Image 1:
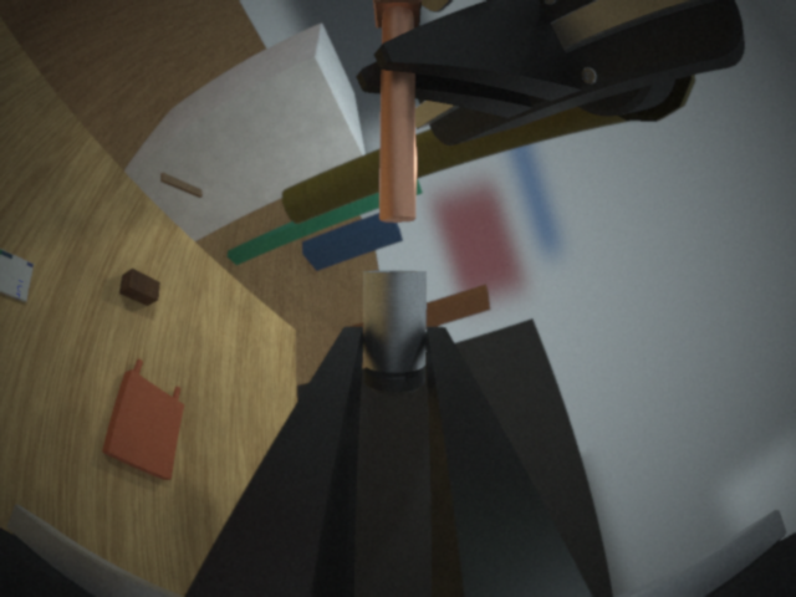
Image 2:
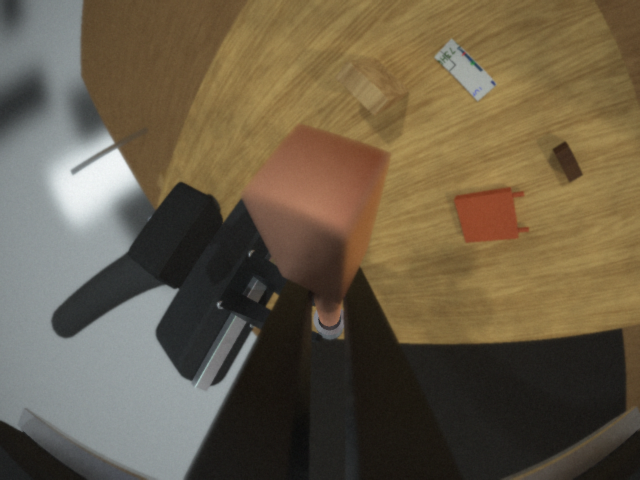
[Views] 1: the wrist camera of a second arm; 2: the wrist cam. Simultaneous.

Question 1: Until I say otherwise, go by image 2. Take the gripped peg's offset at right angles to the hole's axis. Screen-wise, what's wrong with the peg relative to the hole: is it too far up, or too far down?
It's too far down on the screen.

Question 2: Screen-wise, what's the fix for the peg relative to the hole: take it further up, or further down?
Take it further up on the screen.

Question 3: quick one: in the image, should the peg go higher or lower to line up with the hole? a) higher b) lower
a
